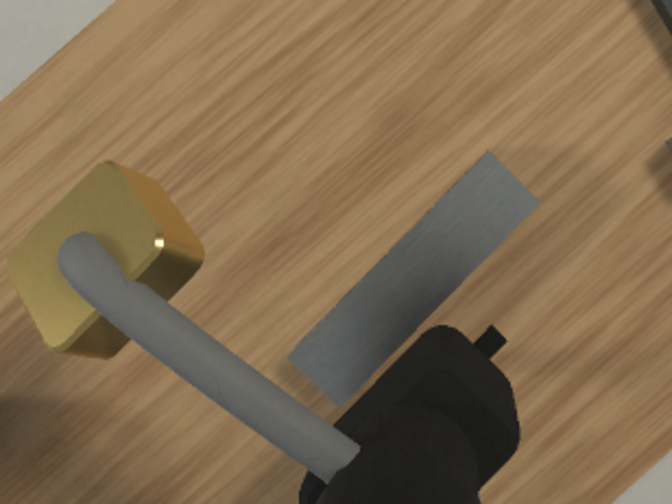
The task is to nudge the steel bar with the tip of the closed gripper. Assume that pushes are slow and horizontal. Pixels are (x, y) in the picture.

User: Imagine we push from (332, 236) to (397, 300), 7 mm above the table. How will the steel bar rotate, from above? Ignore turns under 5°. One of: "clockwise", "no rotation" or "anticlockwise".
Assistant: anticlockwise
